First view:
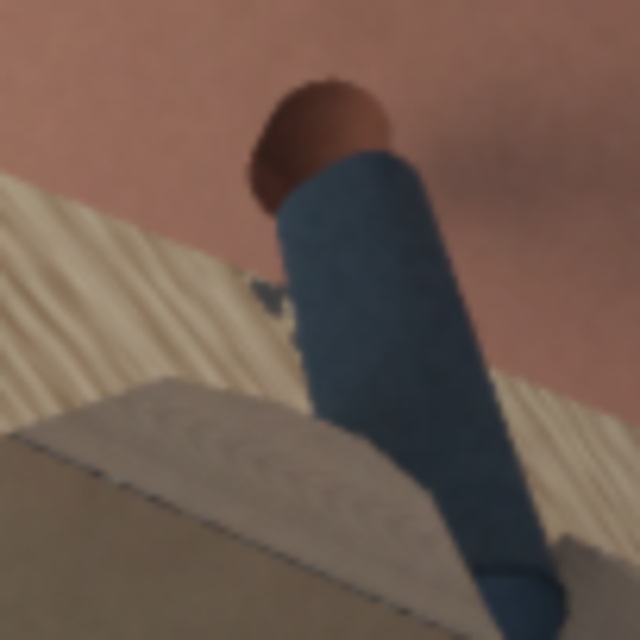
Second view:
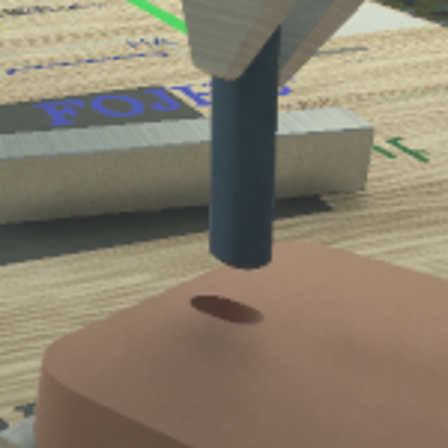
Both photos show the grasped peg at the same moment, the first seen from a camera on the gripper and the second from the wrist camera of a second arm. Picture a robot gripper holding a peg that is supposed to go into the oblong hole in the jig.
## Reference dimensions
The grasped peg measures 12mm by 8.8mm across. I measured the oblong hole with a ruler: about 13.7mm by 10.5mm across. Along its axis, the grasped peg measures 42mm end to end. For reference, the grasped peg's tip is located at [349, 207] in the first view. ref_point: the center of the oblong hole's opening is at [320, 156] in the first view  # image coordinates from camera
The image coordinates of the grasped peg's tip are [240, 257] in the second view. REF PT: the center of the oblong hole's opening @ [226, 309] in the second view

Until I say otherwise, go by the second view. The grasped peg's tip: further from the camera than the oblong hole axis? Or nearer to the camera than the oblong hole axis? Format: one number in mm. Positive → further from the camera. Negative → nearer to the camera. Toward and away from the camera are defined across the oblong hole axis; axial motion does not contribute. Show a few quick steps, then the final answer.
The second view: tip at [240, 257], oblong hole at [226, 309]
The first view: tip at [349, 207], oblong hole at [320, 156]
Let g be the gap along the axis, d the offset away from the second view's camera, and s the offset to the right in the second view
s ≈ 0.5 mm
In the second view it looks 9.5 mm out along the axis: 0.94 g + 0.35 d = 9.5
In the first view it looks 1.9 mm across the axis (right is positive): -0.99 d + 0.12 s = 1.9
Solving: g = 10.8 mm, d = -1.9 mm
Answer: -1.9

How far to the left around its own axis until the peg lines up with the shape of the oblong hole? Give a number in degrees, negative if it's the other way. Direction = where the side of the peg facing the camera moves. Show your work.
Across its tip, its midline runs from [221, 261] to [258, 252]
Matched to the oblong hole, that would run from [229, 265] to [249, 249]
So it's rolled about 29° to the left
Answer: -29

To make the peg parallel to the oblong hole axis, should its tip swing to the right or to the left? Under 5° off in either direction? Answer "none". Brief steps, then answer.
Tip at [240, 257]
30 mm back along its center line: [244, 90]
If it were straight, that would be at [273, 88]
The difference has a component of 28.4 px to the left
At about 6.24 px/mm, that's 28.4 / 6.24 = 4.6 mm
Its tail end leans asin(4.6 / 30) = 9° that way, so its tip points to the right
Answer: Left

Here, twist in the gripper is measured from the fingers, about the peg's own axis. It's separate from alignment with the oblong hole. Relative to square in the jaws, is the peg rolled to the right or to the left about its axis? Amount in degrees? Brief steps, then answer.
Across its tip, its midline runs from [221, 261] to [258, 252]
Square in the fingers, that would run from [230, 265] to [249, 249]
So it's rolled about 30° to the left
Answer: Left, 30°

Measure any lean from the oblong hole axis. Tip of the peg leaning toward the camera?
No

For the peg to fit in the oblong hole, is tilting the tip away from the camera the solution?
No
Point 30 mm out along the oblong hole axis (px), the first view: [332, 340]
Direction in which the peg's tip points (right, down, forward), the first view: [-0.19, -0.43, 0.88]
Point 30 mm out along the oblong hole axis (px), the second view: [258, 149]
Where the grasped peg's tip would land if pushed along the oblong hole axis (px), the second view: [228, 313]
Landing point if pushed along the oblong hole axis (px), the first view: [343, 150]

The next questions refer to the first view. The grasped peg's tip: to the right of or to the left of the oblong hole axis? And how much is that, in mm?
Right, 1.9 mm

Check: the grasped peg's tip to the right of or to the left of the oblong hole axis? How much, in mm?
Right, 1.9 mm

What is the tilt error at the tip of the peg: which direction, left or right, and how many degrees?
Left, 6°

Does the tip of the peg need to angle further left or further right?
Further right
